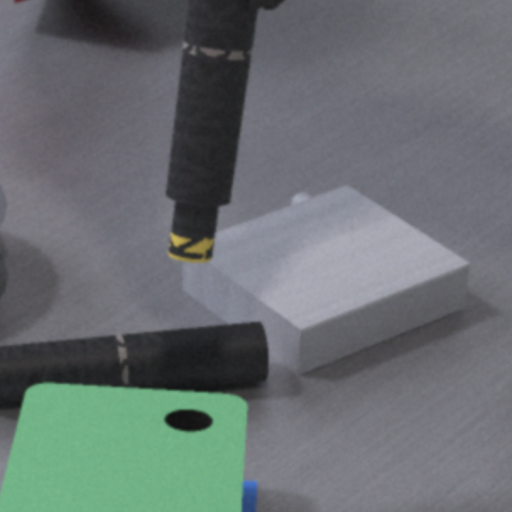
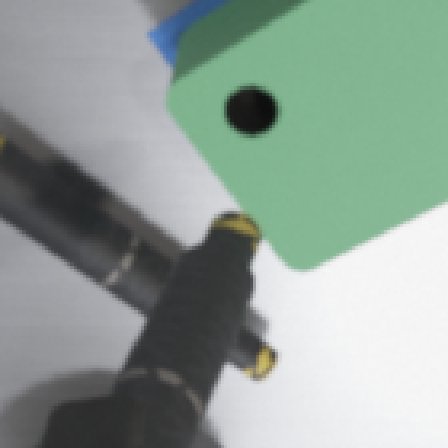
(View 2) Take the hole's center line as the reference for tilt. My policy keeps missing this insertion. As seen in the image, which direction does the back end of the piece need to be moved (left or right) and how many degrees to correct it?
Right, 10.7 degrees
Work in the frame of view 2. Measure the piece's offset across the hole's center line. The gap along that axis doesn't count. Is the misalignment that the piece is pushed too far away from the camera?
Yes
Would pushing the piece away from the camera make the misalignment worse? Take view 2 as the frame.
Yes
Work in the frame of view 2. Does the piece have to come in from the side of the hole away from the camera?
Yes
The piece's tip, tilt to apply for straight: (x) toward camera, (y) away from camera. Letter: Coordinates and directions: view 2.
y
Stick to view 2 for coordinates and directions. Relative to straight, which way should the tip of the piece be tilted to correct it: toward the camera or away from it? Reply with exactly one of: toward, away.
away
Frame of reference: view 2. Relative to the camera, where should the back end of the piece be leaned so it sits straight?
Toward the camera
